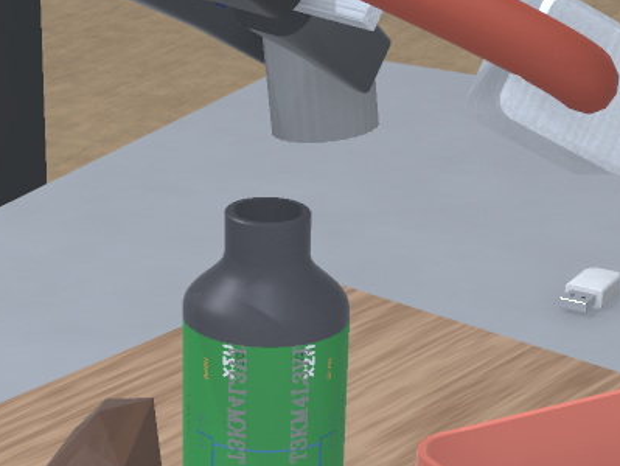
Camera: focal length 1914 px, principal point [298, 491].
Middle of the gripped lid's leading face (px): [325, 128]
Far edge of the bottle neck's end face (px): [269, 196]
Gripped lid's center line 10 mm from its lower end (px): [322, 93]
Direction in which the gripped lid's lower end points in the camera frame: [0.09, 0.90, 0.42]
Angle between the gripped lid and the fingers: 53°
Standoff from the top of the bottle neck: 12 mm
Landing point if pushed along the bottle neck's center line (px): [323, 168]
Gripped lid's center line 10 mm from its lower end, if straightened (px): [326, 93]

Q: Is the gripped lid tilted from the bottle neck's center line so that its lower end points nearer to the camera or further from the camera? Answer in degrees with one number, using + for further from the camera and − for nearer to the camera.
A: -2

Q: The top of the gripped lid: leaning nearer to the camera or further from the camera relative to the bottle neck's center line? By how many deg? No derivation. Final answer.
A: 2° further

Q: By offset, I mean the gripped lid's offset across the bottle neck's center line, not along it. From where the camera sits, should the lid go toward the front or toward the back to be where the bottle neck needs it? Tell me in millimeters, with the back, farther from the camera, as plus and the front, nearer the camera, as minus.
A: -38 mm

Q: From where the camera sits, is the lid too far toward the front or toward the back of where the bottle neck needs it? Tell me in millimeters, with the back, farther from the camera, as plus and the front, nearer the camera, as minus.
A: +38 mm

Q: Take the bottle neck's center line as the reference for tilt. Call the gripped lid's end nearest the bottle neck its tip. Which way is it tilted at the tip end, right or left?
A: right

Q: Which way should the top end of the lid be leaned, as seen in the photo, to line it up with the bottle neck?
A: Right

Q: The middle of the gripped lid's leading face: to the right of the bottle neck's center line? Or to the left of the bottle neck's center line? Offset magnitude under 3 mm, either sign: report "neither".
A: Right

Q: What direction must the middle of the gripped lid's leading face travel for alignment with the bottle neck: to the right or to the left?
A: Left
